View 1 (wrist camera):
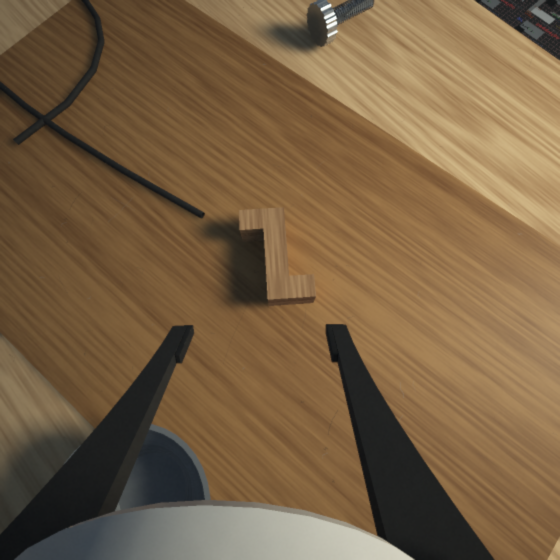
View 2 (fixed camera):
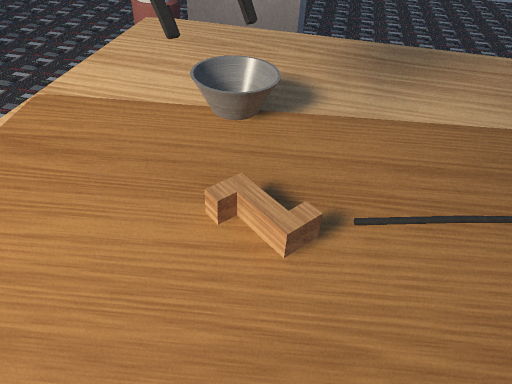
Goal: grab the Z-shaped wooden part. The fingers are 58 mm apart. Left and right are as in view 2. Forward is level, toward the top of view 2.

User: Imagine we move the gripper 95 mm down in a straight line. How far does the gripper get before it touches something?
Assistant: All the way
